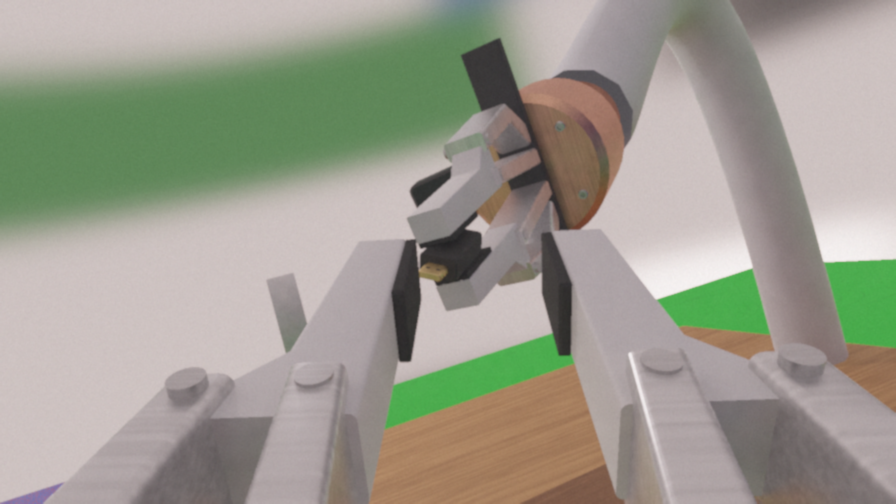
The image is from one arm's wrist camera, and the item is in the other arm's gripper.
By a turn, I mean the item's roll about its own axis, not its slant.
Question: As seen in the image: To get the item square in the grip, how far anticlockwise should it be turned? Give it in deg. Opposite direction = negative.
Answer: 25

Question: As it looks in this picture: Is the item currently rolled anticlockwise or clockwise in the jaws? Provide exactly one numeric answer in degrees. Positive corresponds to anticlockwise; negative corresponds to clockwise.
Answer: -25

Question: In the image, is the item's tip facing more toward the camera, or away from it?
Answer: Toward

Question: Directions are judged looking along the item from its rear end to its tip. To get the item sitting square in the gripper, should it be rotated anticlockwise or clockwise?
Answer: Clockwise
